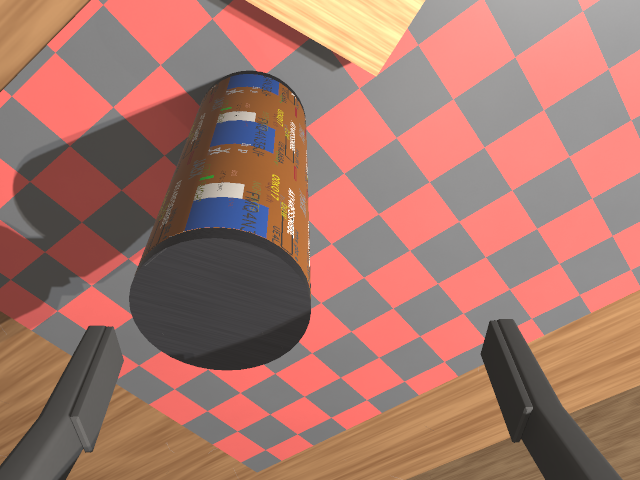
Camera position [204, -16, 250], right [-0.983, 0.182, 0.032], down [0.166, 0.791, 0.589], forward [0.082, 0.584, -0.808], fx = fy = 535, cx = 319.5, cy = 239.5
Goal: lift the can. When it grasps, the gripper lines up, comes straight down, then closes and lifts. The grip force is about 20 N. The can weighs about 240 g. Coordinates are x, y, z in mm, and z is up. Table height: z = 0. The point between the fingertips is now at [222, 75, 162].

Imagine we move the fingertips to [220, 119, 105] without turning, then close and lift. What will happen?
A finger hits the can on the way in.
